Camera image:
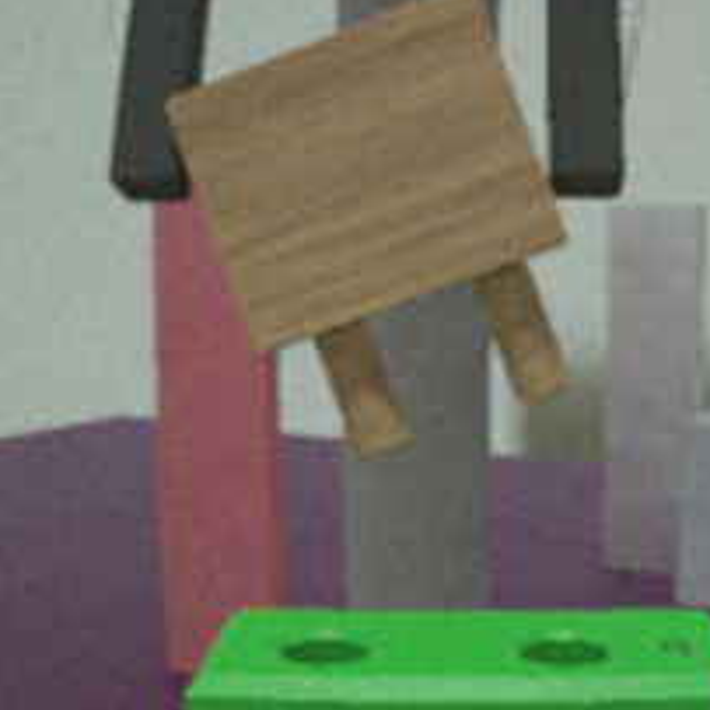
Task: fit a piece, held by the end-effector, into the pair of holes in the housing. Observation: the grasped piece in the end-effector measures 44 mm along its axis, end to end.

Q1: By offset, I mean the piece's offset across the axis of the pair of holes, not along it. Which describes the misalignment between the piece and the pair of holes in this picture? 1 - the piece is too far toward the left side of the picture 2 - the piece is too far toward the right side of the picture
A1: 2

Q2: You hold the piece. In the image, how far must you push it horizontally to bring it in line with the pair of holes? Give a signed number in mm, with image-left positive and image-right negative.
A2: +2 mm

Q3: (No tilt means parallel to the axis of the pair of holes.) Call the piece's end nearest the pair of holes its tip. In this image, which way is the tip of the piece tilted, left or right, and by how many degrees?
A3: Right, 20 degrees

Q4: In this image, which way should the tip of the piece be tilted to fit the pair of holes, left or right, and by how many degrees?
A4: Left, 20 degrees

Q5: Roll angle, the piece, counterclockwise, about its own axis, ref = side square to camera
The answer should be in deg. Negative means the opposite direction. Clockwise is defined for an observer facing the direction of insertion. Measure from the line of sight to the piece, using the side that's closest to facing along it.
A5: -6

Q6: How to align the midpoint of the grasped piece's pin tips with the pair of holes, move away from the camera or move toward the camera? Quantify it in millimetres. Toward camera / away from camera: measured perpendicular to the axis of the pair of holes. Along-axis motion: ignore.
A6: 43 mm toward

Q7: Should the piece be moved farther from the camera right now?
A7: No

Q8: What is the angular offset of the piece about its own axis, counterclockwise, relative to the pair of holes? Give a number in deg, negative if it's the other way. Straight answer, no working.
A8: -3

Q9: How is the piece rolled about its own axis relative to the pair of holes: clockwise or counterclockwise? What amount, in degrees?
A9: 3 deg clockwise

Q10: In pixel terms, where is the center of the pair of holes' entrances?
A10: [444, 648]

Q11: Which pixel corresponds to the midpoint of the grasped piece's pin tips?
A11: [464, 422]

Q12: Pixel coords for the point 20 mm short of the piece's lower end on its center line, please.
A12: [401, 253]

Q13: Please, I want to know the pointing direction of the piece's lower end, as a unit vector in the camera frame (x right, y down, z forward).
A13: [0.34, 0.93, 0.11]

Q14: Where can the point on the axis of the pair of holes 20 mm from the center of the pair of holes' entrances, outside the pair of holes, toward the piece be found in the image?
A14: [443, 398]

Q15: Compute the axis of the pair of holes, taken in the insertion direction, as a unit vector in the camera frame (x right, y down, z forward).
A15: [0.00, 0.99, 0.12]

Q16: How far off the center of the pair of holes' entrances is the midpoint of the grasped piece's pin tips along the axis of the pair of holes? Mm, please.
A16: 11 mm

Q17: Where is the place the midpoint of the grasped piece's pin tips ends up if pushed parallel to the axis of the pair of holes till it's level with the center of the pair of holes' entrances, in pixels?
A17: [464, 518]

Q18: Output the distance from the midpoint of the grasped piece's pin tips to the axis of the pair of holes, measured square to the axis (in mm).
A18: 43
